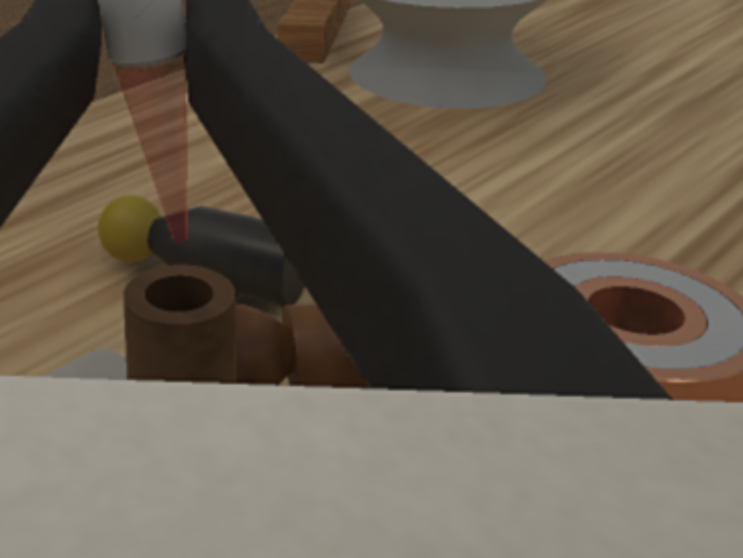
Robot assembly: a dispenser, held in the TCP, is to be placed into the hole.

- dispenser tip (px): (180, 239)
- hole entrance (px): (179, 293)
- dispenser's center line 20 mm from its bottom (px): (157, 102)
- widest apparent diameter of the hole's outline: 69 px
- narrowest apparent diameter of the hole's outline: 36 px
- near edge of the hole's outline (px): (179, 311)
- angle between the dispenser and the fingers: 94°
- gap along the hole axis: 14.5 mm
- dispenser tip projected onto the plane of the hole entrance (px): (183, 333)
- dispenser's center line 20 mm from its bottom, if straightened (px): (176, 102)
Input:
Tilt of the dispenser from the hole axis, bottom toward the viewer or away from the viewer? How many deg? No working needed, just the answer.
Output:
2° toward
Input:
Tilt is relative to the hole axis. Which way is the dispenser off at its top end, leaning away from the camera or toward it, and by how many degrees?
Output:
Away from the camera, 2°
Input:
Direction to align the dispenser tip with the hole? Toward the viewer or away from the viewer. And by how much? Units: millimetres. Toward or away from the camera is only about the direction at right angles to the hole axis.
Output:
10.7 mm away
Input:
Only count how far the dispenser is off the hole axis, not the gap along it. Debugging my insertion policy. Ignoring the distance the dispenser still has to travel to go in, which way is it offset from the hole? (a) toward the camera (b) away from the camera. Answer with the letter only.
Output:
a
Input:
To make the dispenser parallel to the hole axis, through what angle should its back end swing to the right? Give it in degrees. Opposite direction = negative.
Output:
7
